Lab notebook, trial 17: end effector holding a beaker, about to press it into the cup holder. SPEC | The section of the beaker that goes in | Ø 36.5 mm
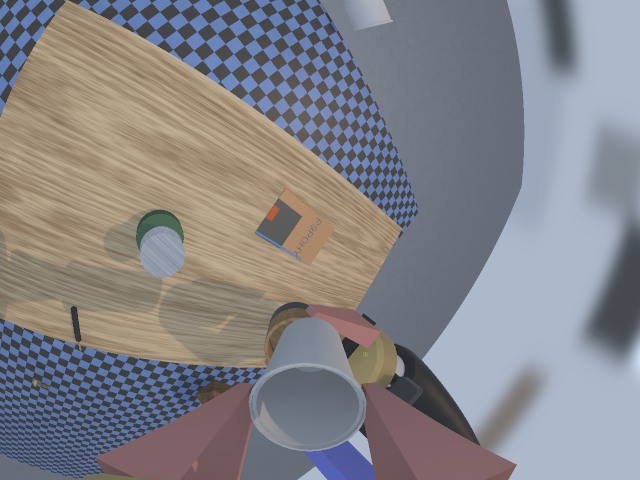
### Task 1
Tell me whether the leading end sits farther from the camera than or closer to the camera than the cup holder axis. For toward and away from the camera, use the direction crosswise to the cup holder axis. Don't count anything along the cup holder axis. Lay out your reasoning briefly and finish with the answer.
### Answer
Leading end at [310, 346], cup holder at [297, 349]
Gap along the axis ≈ 21.9 mm
Pushed straight in, it lands at [307, 333]
Its miss has a component of 14.1 px closer to the camera
Scale that way ≈ 1.34 px/mm
Offset = 14.1 / 1.34 = 10.5 mm
Final answer: Closer

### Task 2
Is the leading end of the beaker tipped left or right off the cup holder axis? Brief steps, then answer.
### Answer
Leading end at [310, 346]
50 mm back along its center line: [308, 391]
If it were straight, that would be at [320, 390]
The difference has a component of 11.9 px left
At about 2.44 px/mm, that's 11.9 / 2.44 = 4.9 mm
Its tail end leans asin(4.9 / 50) = 6° that way, so its leading end points right
Final answer: Right

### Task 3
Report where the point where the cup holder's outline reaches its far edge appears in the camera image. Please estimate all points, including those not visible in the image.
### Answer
[301, 375]

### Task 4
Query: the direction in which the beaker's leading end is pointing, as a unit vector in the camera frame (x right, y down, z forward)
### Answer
[-0.02, 0.02, 1.00]
